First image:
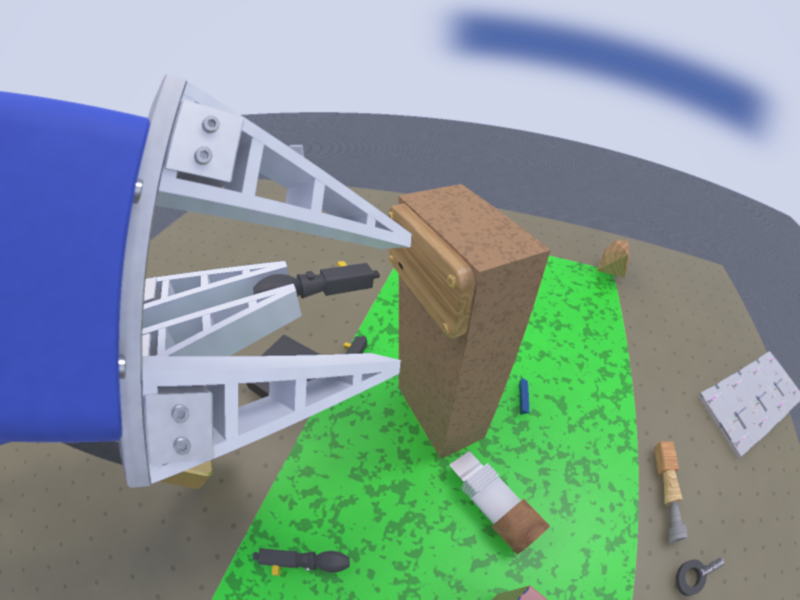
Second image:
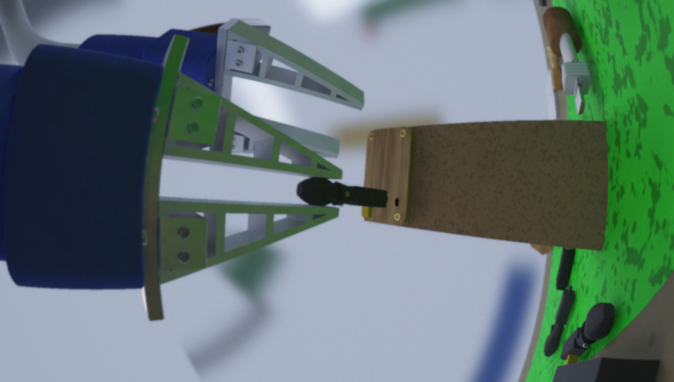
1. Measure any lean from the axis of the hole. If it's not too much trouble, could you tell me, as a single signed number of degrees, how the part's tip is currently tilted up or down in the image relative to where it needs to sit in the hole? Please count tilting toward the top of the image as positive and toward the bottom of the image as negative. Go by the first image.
-7°
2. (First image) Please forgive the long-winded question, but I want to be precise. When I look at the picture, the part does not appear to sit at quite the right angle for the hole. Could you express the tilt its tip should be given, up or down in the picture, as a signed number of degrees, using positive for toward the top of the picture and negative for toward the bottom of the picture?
+7°
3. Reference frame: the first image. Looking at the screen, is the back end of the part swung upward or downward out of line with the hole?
upward
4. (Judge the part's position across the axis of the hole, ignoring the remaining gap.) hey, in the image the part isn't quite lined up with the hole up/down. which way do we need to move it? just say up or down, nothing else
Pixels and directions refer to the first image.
up
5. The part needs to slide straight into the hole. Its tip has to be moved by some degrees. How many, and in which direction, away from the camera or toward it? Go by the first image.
7 degrees, toward the camera.
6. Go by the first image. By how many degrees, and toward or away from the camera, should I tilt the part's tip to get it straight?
7 degrees, toward the camera.
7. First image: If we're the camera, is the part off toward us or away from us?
toward us
